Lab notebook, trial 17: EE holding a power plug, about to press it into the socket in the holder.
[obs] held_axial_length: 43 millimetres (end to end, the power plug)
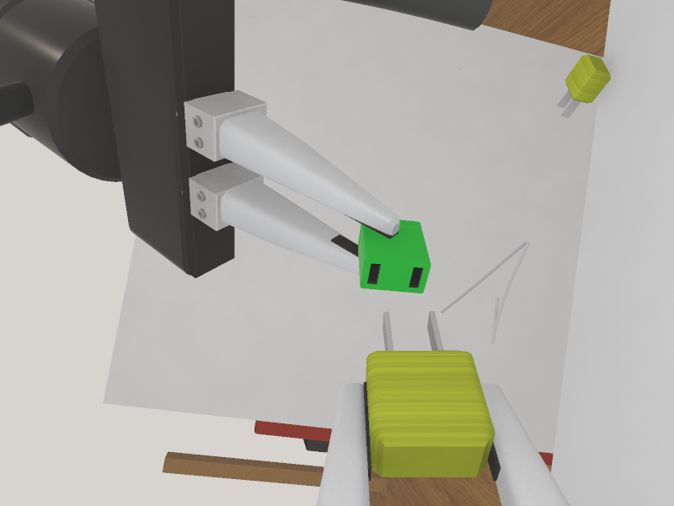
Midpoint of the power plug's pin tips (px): (408, 318)
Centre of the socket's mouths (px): (394, 275)
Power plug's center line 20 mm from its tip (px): (417, 374)
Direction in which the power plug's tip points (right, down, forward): [0.01, -0.57, 0.82]
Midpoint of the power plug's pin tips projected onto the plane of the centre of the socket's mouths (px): (403, 289)
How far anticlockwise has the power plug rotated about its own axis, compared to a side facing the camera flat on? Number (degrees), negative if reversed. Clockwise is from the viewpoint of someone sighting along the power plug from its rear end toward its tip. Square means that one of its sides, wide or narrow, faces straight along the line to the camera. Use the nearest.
-11
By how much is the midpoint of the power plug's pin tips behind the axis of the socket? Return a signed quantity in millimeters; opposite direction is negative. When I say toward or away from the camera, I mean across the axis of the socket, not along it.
5.8
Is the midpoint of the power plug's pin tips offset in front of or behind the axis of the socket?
Behind
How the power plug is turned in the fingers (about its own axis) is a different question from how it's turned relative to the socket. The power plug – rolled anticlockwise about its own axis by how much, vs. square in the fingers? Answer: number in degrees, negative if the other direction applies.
0
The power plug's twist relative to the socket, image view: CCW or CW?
CCW
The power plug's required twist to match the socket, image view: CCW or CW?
CW
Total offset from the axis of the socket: 6.1 mm
